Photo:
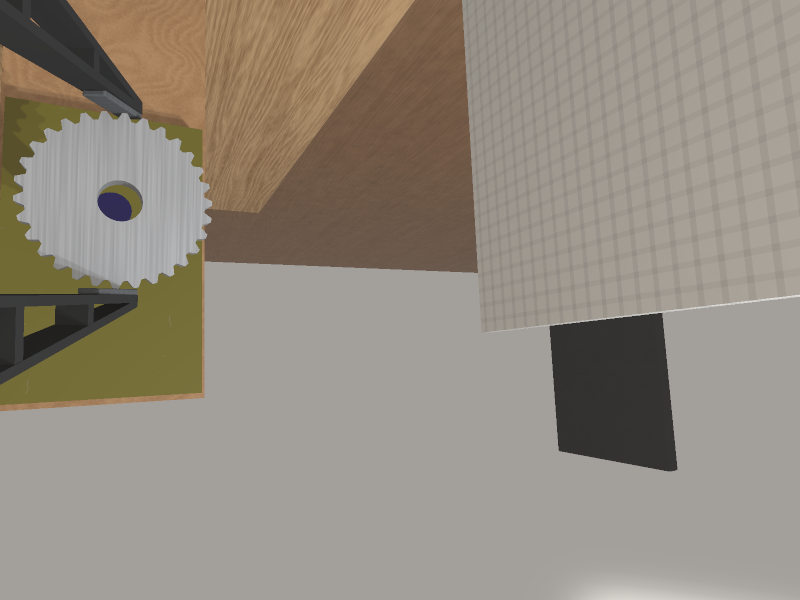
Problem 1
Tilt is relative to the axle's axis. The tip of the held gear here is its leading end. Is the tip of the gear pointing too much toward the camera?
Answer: No
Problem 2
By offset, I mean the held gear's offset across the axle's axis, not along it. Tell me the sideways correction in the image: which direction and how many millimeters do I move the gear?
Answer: Left, 2 mm
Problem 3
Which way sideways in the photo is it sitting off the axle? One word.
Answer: right
